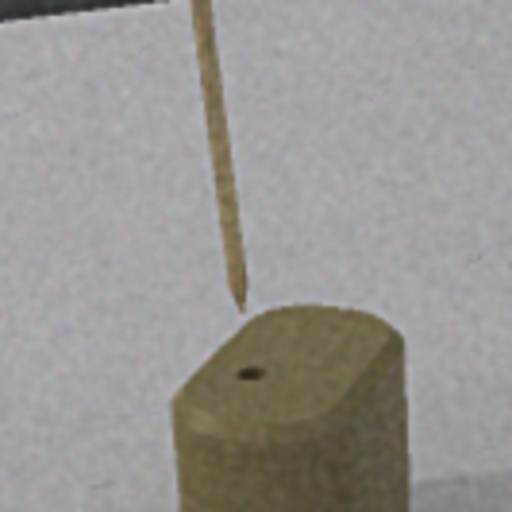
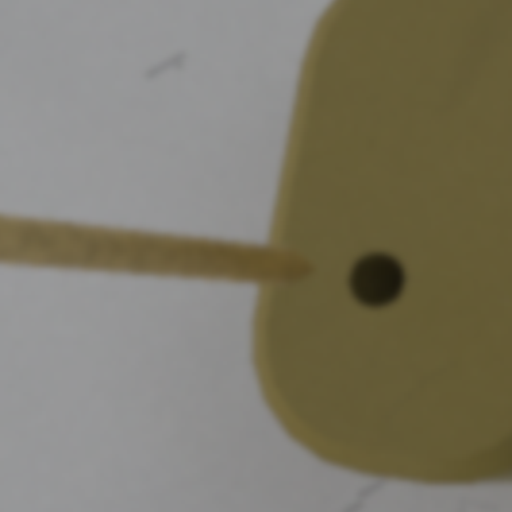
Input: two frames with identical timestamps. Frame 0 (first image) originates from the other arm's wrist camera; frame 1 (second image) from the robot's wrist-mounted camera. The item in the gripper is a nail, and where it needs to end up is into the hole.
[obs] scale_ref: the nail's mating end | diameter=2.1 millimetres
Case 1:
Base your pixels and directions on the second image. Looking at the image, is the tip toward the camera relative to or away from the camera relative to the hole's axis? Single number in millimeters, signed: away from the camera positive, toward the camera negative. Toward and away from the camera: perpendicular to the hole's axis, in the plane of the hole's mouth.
0.6

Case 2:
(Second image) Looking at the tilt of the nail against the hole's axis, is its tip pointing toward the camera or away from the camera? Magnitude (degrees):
Toward, 2°

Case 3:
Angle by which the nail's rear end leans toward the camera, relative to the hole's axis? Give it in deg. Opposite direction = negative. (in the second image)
-2

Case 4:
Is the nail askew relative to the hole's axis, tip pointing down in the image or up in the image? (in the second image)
Up

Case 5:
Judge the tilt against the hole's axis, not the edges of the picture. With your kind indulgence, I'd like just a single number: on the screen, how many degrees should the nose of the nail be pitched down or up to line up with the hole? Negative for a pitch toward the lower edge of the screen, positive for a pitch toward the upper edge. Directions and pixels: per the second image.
-3°
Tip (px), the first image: x=242, y=313
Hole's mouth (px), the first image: x=251, y=373
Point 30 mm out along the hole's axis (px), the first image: x=232, y=106
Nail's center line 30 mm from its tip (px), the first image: x=205, y=41
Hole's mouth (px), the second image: x=377, y=279
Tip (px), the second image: x=312, y=269
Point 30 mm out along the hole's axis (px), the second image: x=93, y=225
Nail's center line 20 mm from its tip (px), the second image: x=95, y=248
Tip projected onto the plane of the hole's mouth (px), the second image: x=366, y=279
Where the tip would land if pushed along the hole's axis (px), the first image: x=246, y=373

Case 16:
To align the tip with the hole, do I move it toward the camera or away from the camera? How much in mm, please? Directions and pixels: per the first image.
Toward, 0.2 mm
